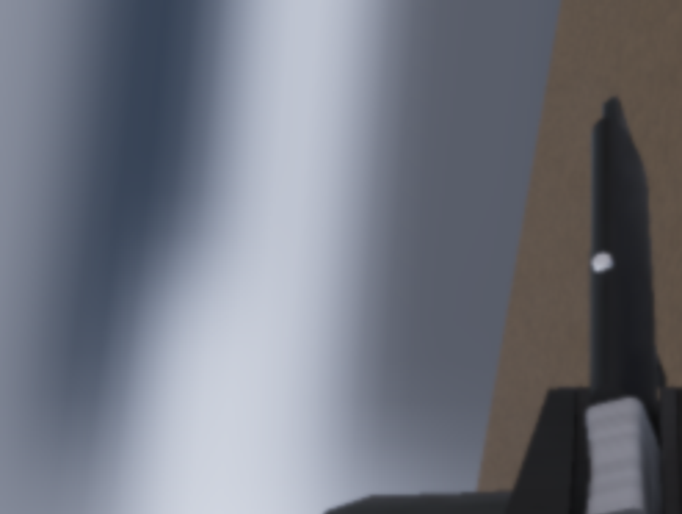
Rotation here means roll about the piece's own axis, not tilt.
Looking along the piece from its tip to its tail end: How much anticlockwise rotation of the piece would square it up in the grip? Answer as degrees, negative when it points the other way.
+16
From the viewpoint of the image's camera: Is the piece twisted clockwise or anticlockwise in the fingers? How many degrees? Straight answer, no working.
16° anticlockwise
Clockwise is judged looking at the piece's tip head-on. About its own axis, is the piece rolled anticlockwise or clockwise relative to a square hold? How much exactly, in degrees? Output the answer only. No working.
16° clockwise
